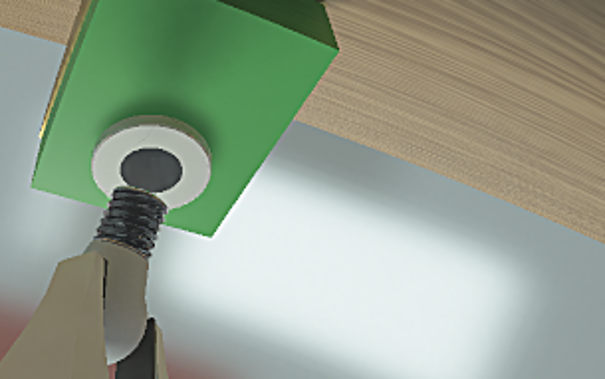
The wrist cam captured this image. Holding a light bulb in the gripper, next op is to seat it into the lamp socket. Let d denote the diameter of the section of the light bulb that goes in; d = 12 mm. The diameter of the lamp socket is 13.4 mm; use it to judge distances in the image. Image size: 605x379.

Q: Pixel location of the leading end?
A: [141, 199]

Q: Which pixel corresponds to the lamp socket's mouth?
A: [151, 171]

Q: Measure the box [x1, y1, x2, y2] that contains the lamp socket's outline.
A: [120, 147, 182, 193]

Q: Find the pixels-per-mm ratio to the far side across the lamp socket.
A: 3.4

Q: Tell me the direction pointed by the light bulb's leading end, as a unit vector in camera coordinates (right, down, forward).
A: [0.32, -0.90, 0.30]

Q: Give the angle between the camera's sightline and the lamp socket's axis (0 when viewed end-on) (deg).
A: 43 degrees

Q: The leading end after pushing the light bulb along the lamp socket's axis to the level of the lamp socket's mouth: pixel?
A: [143, 157]

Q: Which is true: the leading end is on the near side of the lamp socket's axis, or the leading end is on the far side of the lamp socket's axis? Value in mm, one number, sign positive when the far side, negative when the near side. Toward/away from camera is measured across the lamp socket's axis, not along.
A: -3.9

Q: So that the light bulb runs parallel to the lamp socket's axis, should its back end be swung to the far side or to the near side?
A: near side

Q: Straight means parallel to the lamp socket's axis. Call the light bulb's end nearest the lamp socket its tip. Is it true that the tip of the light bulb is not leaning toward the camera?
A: No

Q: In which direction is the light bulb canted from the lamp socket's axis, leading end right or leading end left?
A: right

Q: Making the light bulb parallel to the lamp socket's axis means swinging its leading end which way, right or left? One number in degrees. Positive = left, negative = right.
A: 17
